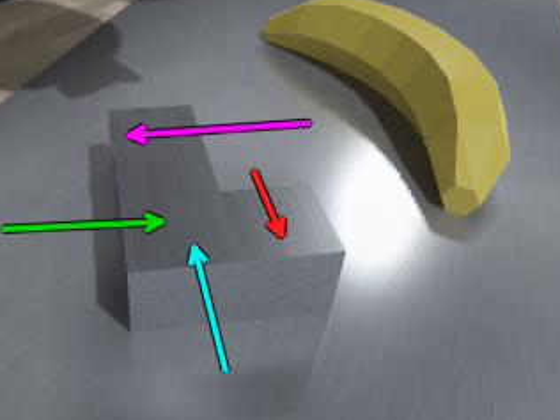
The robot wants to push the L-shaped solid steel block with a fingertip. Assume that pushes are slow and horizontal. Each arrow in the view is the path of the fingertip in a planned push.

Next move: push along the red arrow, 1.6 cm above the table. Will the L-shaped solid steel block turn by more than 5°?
Yes.

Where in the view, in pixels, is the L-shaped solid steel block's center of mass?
(190, 214)
